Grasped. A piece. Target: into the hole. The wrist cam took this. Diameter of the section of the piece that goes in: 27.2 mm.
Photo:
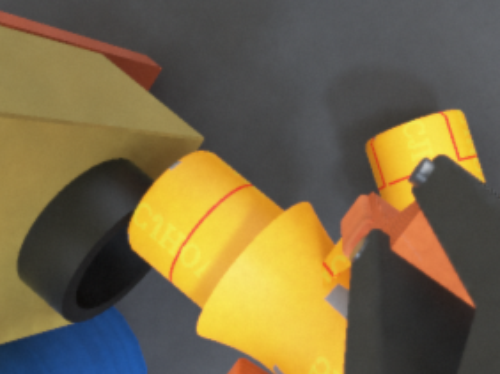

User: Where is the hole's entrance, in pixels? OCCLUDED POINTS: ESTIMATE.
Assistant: (123, 260)
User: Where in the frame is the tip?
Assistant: (171, 199)
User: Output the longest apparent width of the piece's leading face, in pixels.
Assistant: 118
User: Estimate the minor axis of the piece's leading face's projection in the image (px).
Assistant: 43
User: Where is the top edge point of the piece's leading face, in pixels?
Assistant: (209, 155)
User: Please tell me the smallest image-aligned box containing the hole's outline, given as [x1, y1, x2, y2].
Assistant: [75, 210, 168, 309]
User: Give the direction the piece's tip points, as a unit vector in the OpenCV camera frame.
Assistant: [-0.76, -0.63, 0.13]
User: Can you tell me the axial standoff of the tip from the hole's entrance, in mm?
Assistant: 3.4
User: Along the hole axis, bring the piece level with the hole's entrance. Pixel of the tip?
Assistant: (159, 189)
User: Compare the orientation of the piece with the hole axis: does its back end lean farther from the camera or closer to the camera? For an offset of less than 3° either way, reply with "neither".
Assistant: neither
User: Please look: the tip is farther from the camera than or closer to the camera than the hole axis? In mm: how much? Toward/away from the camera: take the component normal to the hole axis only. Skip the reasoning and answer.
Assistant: 12.0 mm closer
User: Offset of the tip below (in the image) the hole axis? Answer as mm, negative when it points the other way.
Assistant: -17.2
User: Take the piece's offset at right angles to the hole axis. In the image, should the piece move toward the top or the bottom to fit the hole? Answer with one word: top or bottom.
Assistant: bottom
